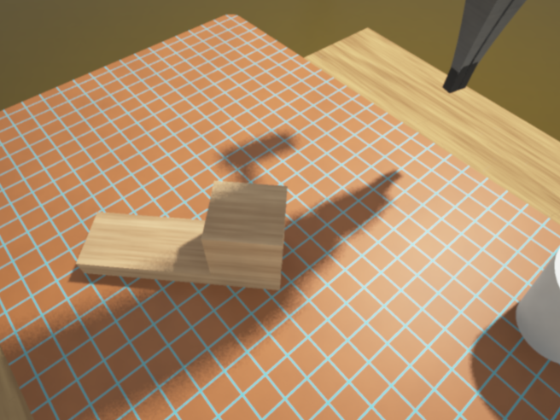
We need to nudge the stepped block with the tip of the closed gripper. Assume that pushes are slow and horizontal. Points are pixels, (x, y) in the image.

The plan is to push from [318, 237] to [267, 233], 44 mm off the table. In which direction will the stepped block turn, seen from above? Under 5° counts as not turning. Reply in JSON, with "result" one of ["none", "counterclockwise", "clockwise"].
{"result": "none"}

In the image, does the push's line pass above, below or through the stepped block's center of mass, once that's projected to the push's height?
Through it

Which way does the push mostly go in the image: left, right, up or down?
left
